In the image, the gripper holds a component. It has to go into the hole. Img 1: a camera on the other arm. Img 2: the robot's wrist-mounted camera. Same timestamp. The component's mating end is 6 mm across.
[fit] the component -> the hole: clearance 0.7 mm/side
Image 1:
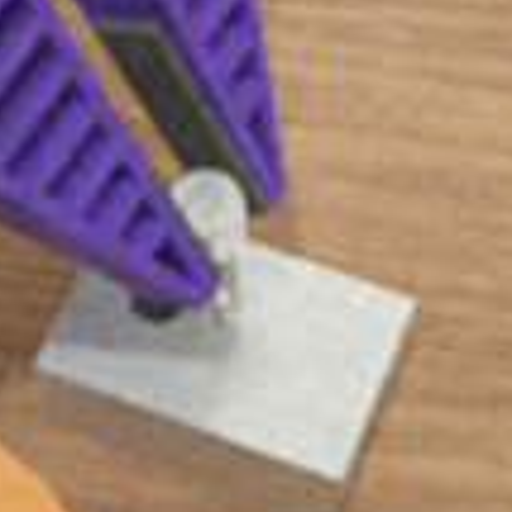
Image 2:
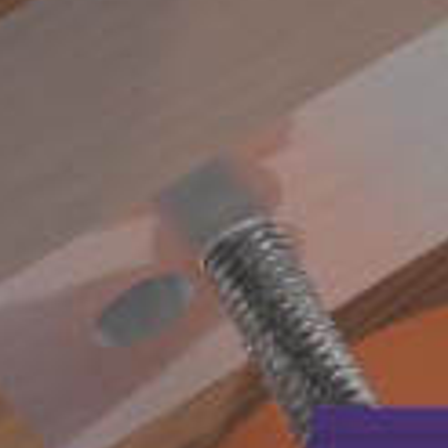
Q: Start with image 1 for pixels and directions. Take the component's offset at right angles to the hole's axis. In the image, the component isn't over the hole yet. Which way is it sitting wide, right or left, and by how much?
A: Right, 7.9 mm

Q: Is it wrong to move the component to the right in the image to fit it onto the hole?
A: Yes

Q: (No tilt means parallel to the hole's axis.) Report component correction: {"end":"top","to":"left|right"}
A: {"end":"top","to":"right"}

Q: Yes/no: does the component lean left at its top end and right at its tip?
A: yes

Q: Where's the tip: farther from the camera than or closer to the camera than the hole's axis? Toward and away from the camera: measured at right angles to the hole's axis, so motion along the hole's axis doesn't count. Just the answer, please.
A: closer

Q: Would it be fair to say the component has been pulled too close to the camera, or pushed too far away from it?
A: pulled

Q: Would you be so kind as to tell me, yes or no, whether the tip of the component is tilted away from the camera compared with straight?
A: Yes

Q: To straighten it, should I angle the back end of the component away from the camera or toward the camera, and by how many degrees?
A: Away from the camera, 2 degrees

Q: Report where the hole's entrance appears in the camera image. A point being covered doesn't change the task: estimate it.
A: [157, 298]

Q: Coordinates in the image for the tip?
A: [218, 304]

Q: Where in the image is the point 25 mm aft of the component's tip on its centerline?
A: [204, 210]

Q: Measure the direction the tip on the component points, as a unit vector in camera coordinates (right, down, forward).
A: [0.06, 0.38, 0.92]

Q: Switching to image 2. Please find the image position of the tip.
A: [238, 242]

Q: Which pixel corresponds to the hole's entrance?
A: [143, 311]

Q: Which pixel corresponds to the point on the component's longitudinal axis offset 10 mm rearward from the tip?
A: [306, 366]

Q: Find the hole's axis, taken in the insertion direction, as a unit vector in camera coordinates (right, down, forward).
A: [-0.52, -0.71, 0.47]

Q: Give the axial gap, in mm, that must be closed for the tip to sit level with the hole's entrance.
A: 0.4 mm

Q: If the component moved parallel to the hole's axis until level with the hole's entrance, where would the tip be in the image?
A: [235, 238]

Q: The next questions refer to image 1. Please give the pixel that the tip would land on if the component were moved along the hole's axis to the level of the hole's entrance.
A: [218, 305]

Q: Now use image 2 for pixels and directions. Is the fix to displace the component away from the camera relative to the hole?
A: Yes

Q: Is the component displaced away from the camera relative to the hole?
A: No
